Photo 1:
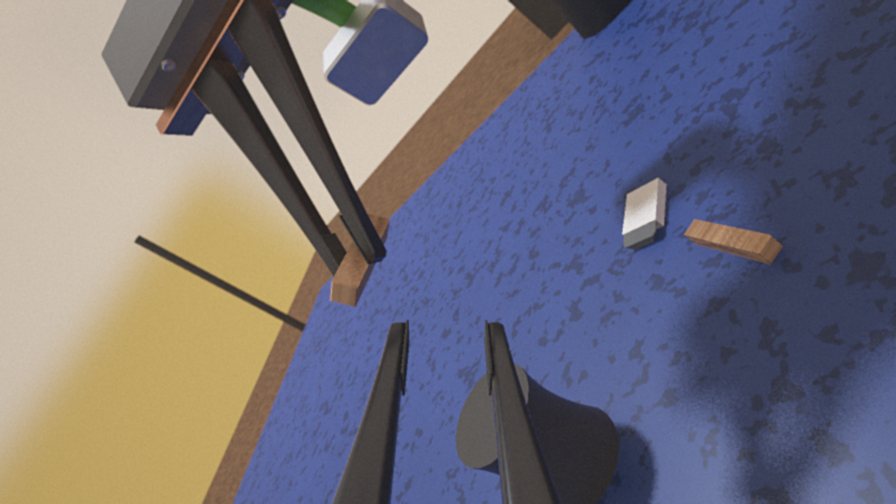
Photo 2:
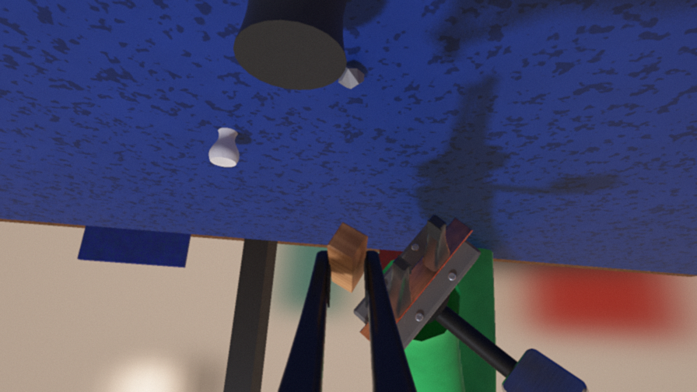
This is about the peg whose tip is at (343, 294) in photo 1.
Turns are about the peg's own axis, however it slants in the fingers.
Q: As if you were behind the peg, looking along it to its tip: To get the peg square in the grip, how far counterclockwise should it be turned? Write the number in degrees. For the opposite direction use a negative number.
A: 31

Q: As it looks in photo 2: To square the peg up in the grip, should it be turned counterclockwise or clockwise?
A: counterclockwise
